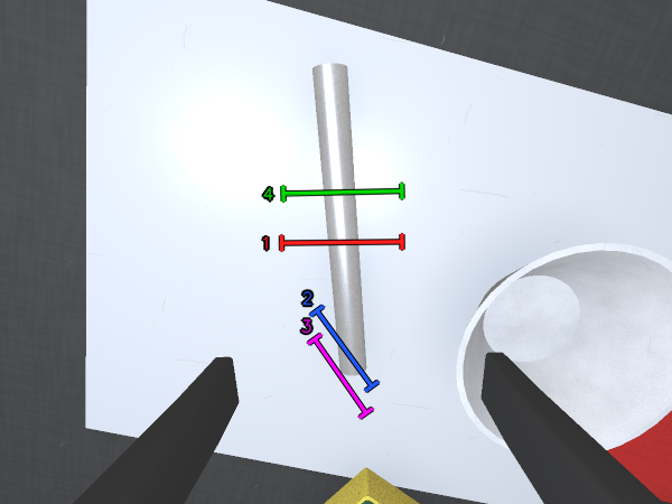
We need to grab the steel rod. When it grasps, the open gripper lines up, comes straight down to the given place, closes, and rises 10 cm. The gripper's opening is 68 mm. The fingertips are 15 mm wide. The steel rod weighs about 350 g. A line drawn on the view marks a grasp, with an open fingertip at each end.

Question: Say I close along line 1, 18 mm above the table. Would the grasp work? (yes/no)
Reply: no
